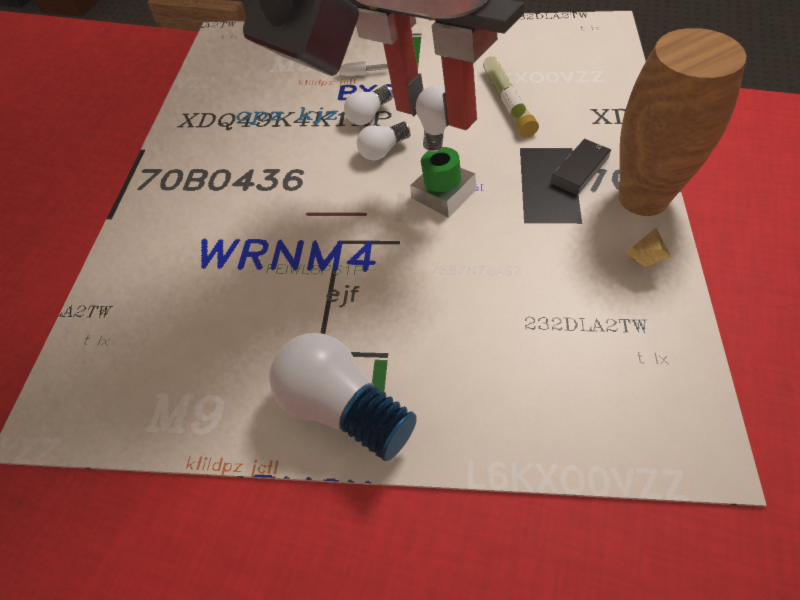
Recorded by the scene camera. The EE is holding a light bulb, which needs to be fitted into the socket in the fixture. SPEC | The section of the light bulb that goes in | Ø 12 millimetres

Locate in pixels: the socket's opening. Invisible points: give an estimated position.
x=439, y=159
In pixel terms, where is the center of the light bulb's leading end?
x=432, y=146
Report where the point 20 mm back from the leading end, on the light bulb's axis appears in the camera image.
x=435, y=116
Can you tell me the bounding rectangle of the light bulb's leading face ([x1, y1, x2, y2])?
[423, 140, 442, 151]
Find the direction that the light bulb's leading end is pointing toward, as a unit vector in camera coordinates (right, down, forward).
[-0.03, 0.65, 0.76]
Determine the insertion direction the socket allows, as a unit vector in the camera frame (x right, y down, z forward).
[0.15, 0.61, 0.78]
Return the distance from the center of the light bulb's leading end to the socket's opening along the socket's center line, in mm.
9
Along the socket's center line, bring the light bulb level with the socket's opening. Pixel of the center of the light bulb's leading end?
x=434, y=158
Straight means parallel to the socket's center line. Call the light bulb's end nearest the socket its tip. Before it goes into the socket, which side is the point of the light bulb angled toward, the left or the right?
It's angled toward the left.
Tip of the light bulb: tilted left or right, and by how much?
Left by 11°
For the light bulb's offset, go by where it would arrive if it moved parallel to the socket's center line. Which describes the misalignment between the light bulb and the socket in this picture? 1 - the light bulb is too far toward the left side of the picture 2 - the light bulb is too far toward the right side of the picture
1
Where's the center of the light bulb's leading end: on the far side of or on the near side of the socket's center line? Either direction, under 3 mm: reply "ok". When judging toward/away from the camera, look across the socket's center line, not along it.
ok
